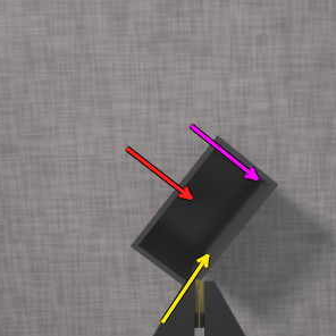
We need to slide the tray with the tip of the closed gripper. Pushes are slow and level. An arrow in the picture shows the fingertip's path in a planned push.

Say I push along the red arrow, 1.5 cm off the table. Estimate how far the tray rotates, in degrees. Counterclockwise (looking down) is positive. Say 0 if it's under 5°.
0
